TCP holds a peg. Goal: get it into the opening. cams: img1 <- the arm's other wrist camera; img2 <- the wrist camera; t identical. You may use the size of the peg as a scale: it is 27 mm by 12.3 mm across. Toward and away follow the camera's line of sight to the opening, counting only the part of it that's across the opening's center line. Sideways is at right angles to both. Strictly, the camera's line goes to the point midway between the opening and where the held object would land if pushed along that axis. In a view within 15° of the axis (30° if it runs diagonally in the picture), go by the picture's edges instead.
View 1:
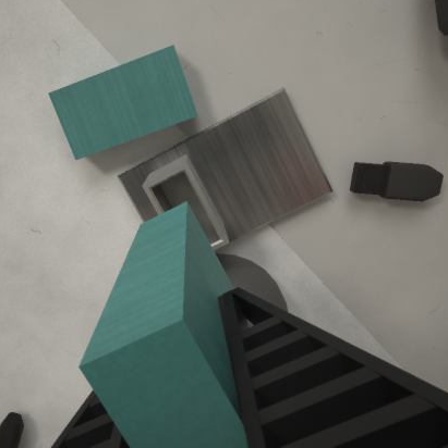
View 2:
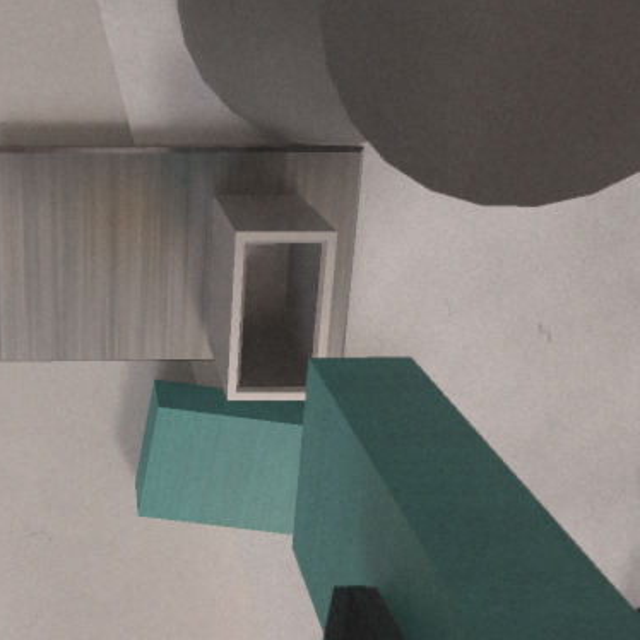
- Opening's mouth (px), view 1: [186, 214]
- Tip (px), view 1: [190, 261]
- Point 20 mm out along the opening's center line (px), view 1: [185, 232]
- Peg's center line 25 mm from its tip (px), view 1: [190, 318]
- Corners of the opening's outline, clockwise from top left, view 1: [150, 188], [183, 171], [220, 240], [188, 256]
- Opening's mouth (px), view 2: [280, 318]
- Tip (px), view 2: [349, 456]
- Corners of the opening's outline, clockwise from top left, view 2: [248, 244], [323, 244], [310, 388], [240, 389]
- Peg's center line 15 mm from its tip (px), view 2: [394, 537]
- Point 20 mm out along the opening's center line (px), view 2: [310, 371]
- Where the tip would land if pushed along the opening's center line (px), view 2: [273, 318]
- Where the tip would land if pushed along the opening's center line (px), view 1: [189, 213]

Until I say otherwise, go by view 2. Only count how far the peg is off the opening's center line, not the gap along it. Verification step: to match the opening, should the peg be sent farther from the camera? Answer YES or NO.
YES

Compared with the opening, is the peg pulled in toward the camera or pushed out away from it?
Pulled in
